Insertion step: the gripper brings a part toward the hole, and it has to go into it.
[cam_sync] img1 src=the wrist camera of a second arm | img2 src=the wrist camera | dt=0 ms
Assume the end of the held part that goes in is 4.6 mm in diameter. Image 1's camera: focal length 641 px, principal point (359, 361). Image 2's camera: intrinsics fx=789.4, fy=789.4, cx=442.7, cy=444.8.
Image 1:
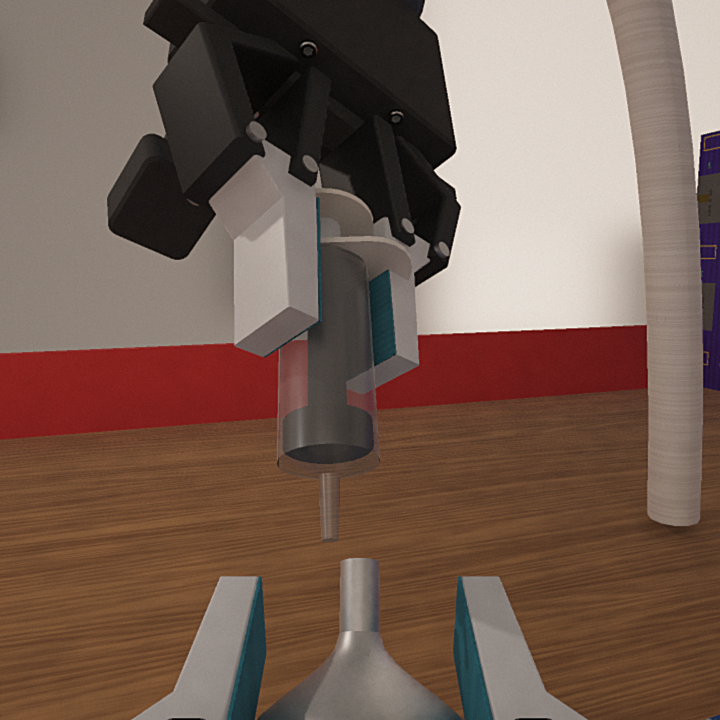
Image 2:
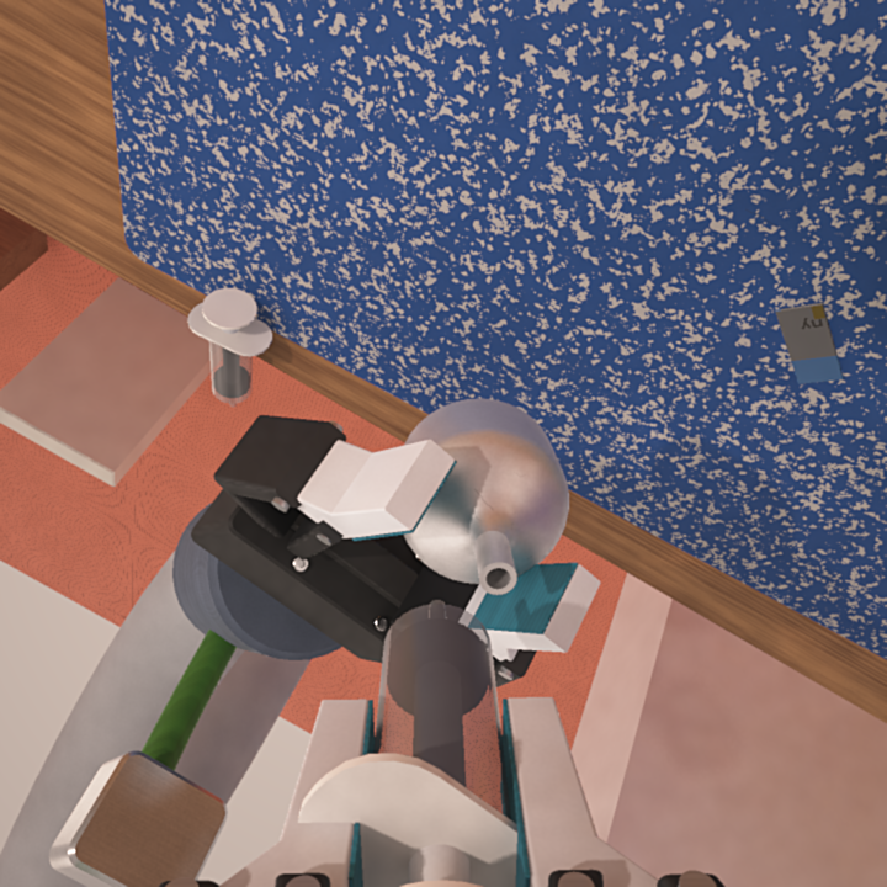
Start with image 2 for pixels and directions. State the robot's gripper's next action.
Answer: Move the part 14.5 mm to the right and 4.4 mm toward the viewer. Then push it straight in.
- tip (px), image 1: (330, 540)
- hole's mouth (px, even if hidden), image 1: (359, 562)
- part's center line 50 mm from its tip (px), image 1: (325, 332)
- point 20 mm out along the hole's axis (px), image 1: (359, 475)
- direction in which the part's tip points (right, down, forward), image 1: [0.04, 0.87, -0.49]
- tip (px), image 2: (437, 606)
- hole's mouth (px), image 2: (498, 578)
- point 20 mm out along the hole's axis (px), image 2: (509, 631)
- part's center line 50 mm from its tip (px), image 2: (438, 769)
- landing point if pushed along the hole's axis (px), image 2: (437, 603)
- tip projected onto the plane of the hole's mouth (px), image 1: (330, 547)
